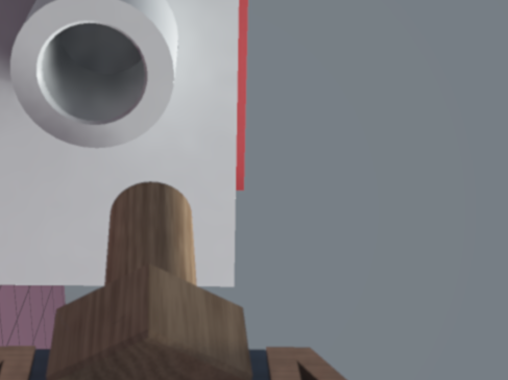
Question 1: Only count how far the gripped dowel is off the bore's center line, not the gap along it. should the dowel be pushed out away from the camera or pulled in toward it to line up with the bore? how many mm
pulled in toward the camera, 14 mm
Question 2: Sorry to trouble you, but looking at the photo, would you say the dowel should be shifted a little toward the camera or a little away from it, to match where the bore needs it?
toward
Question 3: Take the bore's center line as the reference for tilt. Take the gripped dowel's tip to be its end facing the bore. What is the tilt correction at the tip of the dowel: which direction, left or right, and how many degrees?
Right, 3°
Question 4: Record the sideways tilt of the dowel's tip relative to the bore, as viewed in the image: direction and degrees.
Left, 3°
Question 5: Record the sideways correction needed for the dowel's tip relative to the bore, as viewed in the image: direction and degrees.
Right, 3°
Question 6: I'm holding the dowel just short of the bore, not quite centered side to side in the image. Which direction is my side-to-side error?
Rightward.
